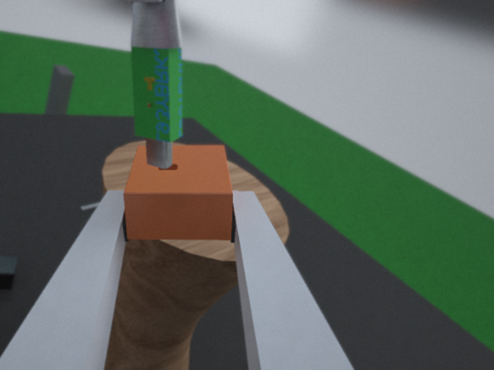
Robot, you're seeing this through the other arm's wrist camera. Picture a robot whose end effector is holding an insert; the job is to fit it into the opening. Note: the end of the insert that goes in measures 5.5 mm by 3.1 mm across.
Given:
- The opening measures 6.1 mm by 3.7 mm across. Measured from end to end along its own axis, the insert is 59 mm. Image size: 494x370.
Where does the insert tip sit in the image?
(159, 164)

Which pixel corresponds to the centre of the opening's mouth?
(167, 166)

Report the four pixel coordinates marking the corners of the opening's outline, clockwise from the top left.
(158, 163), (177, 163), (177, 169), (157, 169)

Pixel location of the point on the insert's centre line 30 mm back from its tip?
(155, 21)

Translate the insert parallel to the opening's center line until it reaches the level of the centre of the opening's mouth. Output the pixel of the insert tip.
(162, 228)

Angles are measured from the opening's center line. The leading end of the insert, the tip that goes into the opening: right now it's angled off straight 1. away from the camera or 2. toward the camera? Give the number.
2

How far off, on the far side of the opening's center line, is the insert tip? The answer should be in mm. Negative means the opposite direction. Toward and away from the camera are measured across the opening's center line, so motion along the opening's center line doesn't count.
-28

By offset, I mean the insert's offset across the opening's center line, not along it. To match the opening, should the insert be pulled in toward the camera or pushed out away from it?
Pushed out

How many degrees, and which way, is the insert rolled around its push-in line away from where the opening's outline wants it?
30° clockwise.

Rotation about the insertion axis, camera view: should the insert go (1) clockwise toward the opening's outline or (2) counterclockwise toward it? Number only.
2

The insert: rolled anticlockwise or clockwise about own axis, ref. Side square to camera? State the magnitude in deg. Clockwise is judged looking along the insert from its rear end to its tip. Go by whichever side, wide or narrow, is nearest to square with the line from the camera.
clockwise, 35 degrees
